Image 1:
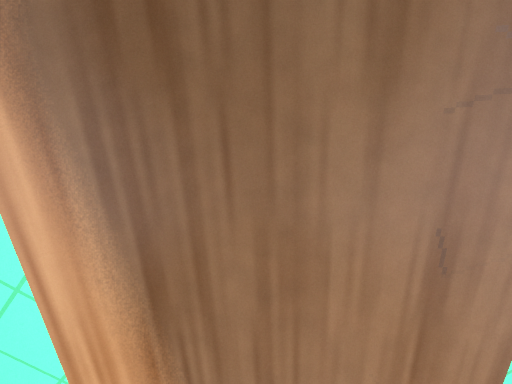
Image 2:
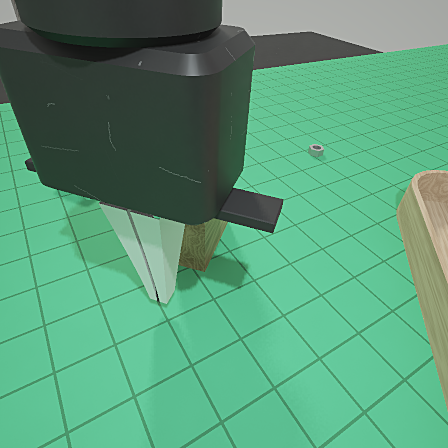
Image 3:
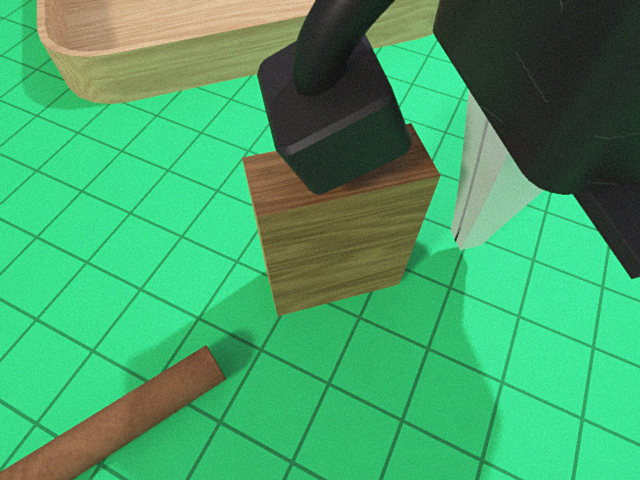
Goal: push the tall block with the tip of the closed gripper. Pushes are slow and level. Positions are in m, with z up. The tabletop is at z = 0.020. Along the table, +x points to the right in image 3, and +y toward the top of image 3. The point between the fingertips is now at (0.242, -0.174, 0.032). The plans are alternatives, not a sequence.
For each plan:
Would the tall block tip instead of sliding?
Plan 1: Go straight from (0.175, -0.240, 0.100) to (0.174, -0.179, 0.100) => Yes
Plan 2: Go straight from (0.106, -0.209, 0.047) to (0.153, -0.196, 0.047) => No
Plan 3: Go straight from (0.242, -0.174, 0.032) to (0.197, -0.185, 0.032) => No
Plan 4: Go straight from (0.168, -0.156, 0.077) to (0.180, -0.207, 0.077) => Yes
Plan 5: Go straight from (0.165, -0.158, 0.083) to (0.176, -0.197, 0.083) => Yes
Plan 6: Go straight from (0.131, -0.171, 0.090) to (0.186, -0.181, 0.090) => Yes
